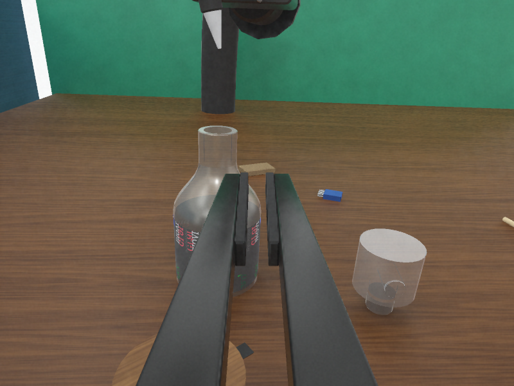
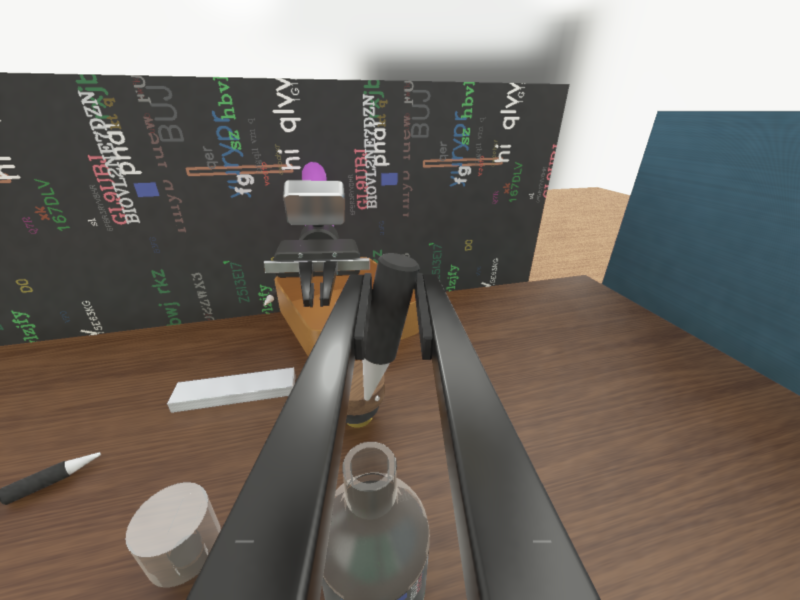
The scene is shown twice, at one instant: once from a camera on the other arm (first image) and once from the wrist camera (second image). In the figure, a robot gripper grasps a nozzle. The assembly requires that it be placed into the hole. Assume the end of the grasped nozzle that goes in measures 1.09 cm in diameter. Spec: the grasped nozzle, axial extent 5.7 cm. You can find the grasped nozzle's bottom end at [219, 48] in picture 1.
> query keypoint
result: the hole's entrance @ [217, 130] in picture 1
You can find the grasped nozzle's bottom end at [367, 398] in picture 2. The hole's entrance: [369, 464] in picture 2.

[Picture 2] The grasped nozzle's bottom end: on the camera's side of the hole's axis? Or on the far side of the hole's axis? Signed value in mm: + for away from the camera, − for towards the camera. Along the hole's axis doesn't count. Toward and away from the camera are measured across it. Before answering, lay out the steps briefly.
Picture 2: lower end at [367, 398], hole at [369, 464]
Picture 1: lower end at [219, 48], hole at [217, 130]
Let g be the gap along the axis, d the offset away from picture 2's camera, and s the offset to the right in picture 2
s ≈ 0.2 mm
In picture 2 it looks 22.6 mm out along the axis: 0.58 g + 0.82 d = 22.6
In picture 1 it looks 49.3 mm out along the axis: 0.97 g - 0.24 d + 0.04 s = 49.3
Solving: g = 49.1 mm, d = -7.1 mm
Answer: -7.1
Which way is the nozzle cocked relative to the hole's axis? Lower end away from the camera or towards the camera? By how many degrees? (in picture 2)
towards, 2°
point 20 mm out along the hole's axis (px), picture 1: [217, 98]
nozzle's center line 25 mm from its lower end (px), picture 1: [210, 3]
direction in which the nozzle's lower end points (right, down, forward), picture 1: [0.17, 0.90, 0.40]
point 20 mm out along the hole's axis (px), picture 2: [368, 435]
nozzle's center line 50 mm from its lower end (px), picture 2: [394, 281]
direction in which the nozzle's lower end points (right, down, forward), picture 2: [-0.21, 0.89, 0.41]
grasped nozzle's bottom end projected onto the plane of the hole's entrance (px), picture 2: [370, 478]
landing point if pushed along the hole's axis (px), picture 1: [219, 127]
